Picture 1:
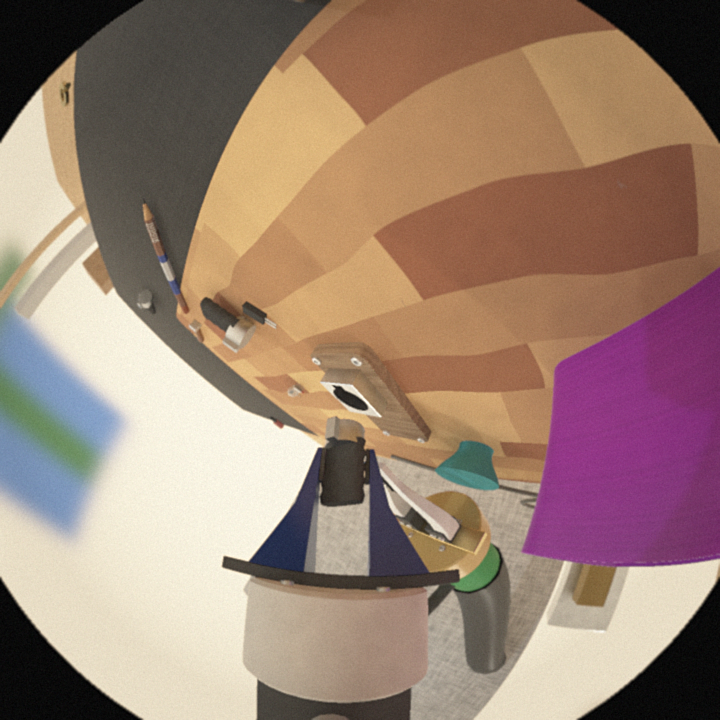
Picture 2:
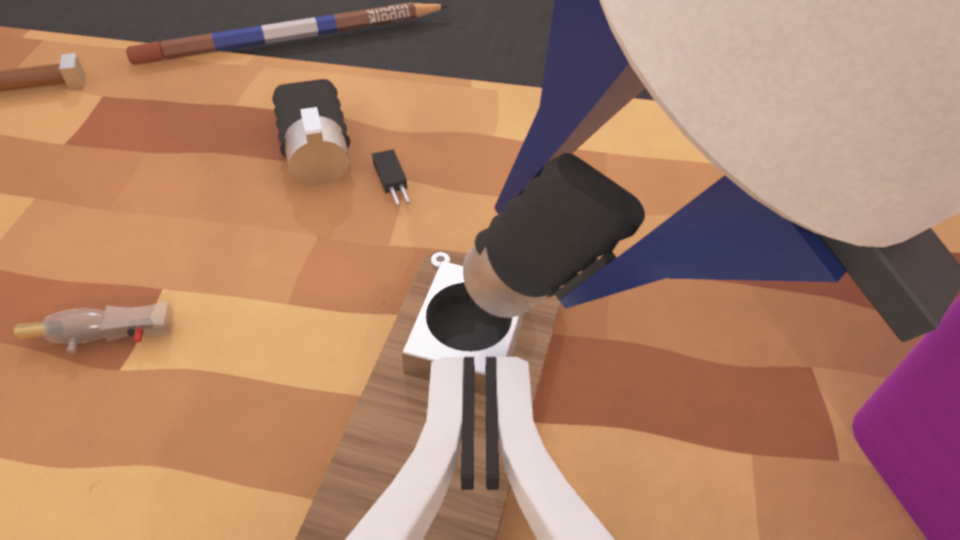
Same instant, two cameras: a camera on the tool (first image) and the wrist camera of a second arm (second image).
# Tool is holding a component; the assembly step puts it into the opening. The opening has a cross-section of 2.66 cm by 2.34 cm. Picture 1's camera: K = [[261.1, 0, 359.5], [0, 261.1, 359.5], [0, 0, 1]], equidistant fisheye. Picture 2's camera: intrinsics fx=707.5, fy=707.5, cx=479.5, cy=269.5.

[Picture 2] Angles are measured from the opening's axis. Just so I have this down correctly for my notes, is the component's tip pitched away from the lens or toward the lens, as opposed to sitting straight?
Away

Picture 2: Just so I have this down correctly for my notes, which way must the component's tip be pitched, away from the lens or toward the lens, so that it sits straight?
Toward

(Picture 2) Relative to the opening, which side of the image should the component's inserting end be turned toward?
Right

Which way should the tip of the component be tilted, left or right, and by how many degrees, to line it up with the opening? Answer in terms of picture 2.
Right, 27.3 degrees

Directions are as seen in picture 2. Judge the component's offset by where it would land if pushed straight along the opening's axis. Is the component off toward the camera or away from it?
toward

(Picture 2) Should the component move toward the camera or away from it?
away

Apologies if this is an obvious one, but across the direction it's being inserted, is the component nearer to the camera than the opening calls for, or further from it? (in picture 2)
nearer

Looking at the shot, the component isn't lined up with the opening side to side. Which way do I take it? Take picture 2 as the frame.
Left

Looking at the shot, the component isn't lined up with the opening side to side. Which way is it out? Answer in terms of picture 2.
Right

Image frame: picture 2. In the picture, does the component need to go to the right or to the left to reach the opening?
It needs to go to the left.
